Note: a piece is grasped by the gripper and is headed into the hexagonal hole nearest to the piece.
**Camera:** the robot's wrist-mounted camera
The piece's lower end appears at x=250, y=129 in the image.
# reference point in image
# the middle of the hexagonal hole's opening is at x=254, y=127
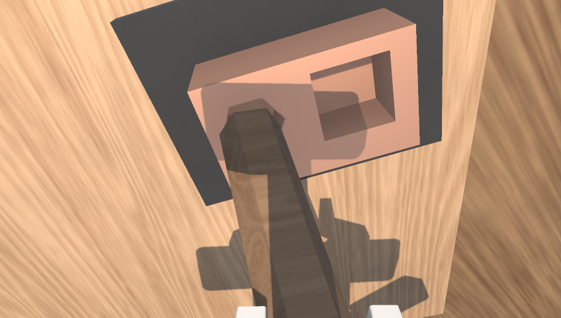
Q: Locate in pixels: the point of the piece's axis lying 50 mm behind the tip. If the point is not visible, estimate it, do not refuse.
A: x=291, y=271
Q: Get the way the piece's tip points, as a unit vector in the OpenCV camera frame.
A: [-0.26, -0.77, 0.59]
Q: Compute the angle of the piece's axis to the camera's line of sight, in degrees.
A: 48 degrees
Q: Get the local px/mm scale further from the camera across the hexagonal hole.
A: 2.3
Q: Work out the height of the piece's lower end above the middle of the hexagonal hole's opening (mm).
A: 14 mm
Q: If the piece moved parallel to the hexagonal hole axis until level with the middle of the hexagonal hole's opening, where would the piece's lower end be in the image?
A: x=248, y=111
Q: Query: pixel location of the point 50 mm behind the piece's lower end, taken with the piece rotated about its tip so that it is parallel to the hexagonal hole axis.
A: x=258, y=239
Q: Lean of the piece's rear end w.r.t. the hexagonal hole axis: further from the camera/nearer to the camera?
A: Further
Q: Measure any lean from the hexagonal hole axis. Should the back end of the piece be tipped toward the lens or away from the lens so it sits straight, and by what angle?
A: Toward the lens, 19°
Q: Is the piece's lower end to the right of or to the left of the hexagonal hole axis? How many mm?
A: Left, 1 mm
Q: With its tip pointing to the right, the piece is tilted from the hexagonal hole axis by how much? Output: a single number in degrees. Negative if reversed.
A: -9
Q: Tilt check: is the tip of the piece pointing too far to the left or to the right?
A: left
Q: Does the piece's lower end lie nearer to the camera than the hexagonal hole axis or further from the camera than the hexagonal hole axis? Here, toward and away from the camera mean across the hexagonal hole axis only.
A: Nearer
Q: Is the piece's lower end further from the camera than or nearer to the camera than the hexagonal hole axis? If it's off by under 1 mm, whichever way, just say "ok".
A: Nearer
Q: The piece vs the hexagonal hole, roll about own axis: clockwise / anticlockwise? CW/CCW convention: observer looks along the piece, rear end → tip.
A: Clockwise
